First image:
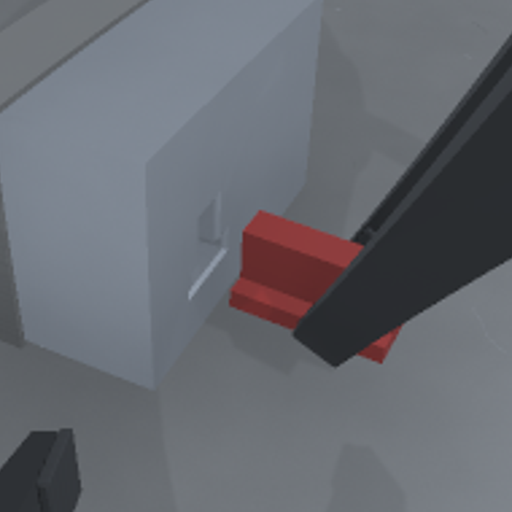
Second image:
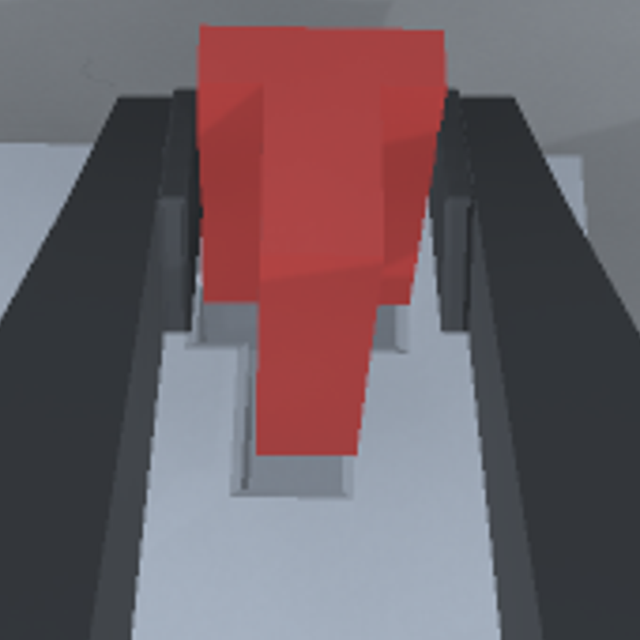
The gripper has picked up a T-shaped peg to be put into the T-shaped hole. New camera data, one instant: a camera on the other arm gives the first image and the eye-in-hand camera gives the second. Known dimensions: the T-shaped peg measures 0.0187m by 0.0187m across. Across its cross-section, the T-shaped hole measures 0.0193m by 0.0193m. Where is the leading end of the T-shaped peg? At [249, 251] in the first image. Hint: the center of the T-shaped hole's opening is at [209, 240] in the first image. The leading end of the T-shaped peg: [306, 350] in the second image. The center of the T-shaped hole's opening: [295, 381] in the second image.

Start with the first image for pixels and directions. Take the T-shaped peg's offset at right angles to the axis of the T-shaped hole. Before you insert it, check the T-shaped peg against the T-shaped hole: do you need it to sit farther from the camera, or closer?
Farther
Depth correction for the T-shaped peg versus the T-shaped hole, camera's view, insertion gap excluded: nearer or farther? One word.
farther
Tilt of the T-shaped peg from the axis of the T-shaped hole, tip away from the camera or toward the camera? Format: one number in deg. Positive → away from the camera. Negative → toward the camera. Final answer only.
1
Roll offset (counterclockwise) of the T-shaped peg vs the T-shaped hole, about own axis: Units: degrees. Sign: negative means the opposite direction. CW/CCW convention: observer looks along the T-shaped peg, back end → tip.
2
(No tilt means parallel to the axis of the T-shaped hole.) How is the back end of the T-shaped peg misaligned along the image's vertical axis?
Tilted down
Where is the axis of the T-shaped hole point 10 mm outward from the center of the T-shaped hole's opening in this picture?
[247, 252]
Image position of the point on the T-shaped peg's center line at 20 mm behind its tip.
[329, 281]
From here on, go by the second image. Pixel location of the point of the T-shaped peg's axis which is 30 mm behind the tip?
[318, 186]
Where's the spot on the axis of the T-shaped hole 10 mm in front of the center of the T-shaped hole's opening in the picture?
[294, 338]
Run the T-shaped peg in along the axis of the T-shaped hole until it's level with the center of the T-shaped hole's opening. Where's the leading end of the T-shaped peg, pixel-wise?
[306, 396]
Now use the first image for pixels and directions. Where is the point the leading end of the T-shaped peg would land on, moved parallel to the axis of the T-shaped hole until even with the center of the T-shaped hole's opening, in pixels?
[207, 238]
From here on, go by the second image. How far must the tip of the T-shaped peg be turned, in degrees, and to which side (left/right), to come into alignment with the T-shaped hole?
2 degrees, right
